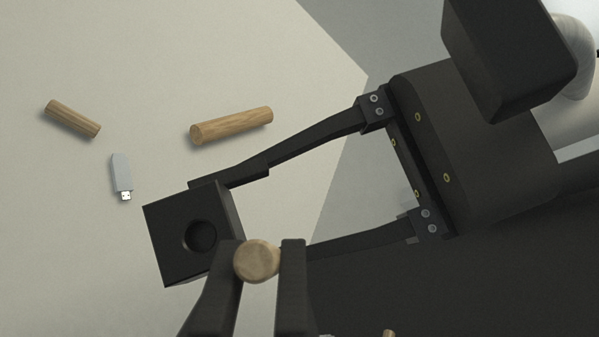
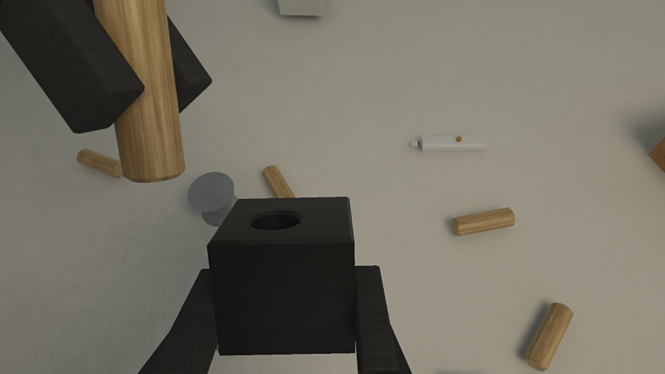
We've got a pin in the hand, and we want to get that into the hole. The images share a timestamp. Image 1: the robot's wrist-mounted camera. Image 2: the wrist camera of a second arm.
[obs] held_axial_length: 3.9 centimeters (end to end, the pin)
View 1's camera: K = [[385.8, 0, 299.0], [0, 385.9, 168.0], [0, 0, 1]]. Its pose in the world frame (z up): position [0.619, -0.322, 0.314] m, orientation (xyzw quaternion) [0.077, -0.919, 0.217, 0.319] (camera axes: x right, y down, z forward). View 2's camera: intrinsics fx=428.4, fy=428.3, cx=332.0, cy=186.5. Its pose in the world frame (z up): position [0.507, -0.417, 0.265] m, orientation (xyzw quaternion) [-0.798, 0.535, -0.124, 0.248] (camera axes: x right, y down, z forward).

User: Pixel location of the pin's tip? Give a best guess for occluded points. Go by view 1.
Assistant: (267, 260)

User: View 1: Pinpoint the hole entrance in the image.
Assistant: (199, 236)

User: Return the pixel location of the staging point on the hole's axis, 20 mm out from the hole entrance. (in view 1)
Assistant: (185, 233)

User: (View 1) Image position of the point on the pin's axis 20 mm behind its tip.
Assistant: (262, 260)

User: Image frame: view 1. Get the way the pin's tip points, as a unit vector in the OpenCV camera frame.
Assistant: [0.01, 0.23, 0.97]

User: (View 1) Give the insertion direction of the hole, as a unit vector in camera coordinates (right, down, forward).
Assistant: [0.01, 0.23, 0.97]

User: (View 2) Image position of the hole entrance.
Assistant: (275, 219)

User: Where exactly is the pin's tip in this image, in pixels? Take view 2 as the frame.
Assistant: (155, 176)

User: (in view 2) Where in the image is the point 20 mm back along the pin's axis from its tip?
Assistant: (141, 81)

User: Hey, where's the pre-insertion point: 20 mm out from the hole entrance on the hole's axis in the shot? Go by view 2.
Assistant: (270, 152)

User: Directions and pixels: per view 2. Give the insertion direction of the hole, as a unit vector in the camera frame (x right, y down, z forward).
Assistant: [0.02, 0.96, 0.29]

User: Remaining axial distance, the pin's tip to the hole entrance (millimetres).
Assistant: 21.0 mm

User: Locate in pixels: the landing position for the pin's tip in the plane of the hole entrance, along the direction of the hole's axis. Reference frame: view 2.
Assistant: (168, 263)

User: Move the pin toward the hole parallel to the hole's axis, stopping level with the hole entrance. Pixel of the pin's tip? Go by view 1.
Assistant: (272, 260)

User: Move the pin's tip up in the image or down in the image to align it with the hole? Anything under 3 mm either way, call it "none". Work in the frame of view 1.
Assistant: up

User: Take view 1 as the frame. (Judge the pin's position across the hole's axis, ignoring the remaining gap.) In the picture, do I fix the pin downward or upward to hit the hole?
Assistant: Fix it upward in the picture.

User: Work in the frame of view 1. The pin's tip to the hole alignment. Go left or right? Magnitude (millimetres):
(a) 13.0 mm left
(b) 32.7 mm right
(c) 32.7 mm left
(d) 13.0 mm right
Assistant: c

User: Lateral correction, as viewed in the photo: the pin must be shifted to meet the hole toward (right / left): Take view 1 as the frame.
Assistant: Left
